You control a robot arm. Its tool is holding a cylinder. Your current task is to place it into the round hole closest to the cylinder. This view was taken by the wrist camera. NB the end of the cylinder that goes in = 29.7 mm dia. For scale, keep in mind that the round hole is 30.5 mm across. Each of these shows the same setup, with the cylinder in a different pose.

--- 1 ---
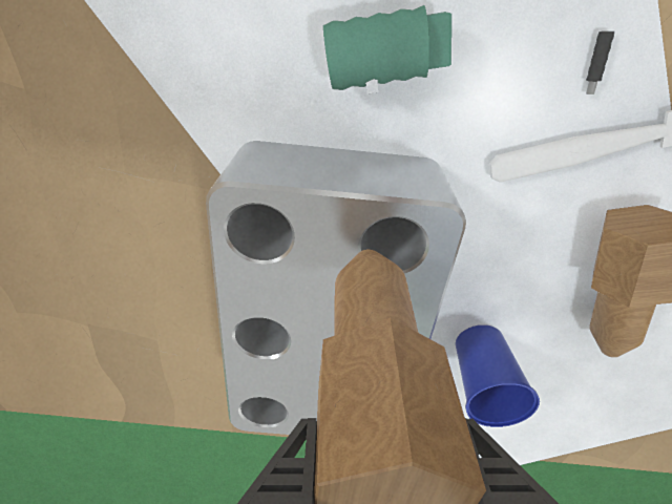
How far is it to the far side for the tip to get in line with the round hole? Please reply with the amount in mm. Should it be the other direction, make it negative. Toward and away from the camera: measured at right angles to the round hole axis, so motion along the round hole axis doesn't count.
-0.4
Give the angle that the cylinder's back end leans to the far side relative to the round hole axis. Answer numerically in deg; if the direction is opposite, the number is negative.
2
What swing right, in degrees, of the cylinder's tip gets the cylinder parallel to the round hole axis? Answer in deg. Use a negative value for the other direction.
2
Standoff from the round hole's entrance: 7.8 mm

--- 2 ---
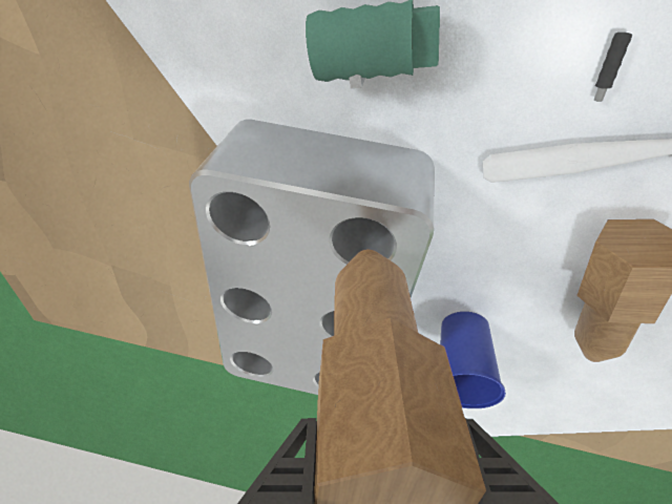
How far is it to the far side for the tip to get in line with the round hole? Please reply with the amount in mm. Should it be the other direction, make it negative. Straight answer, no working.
2.7
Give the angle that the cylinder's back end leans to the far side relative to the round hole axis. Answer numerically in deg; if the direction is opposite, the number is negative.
-9
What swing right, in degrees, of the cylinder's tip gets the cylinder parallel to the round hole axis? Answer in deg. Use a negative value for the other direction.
10
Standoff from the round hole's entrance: 12.7 mm

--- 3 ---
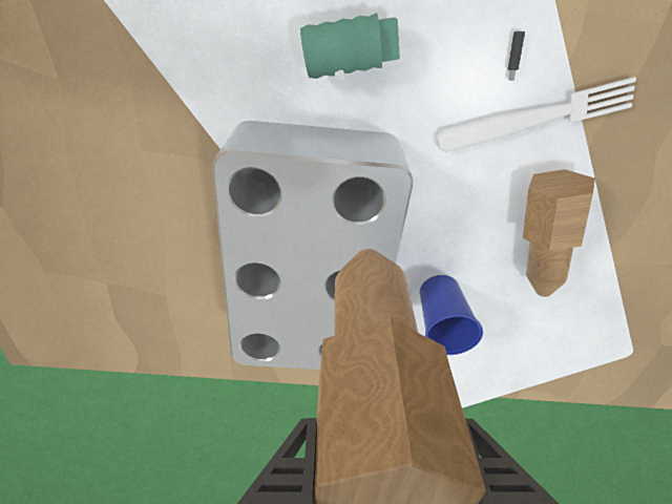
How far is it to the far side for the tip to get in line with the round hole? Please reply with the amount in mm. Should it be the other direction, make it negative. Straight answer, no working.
6.0
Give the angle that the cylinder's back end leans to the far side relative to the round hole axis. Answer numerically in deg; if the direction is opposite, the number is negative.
0
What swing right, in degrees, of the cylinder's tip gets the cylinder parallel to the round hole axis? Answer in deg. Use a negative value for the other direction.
0
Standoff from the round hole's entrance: 67.0 mm
